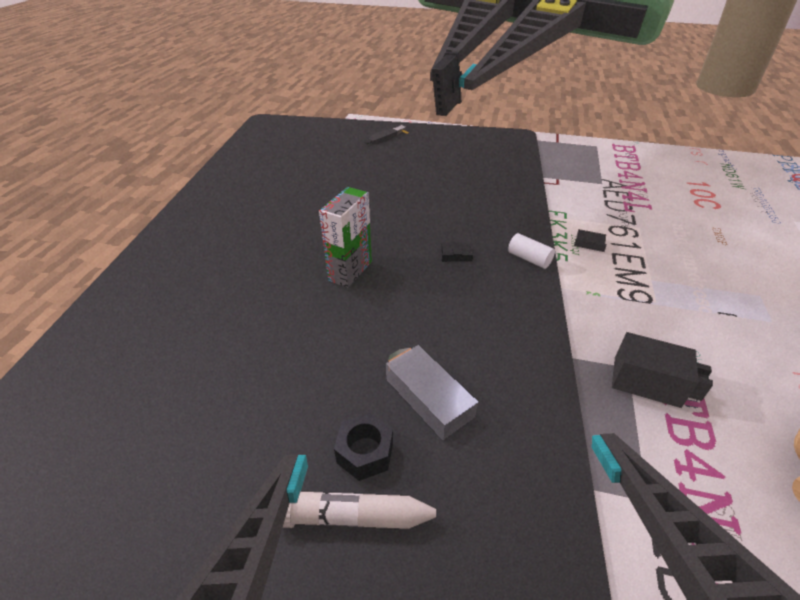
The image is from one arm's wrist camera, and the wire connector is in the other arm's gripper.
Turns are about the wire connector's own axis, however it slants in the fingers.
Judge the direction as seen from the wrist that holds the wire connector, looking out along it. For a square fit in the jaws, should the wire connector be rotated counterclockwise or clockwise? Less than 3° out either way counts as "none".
counterclockwise

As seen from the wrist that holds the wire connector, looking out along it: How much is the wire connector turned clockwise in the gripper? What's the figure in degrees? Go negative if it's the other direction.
8.4
